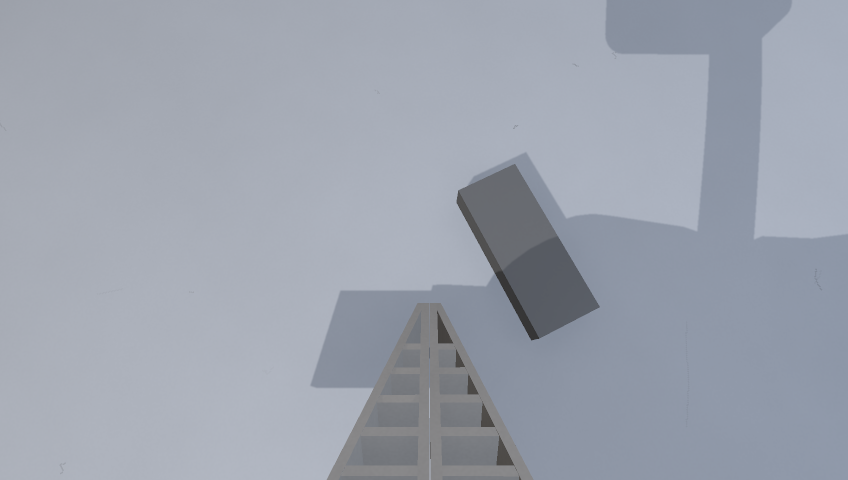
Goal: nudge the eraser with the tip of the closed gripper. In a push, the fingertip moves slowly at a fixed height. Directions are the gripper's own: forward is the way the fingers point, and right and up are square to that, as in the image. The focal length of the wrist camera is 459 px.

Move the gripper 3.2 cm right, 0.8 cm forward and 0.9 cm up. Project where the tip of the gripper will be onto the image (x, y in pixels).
(531, 279)

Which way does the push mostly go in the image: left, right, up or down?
right

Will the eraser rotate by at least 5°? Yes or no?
Yes

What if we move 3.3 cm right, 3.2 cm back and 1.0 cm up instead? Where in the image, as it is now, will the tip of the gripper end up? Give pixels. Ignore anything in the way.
(573, 368)

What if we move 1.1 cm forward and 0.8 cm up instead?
(429, 275)
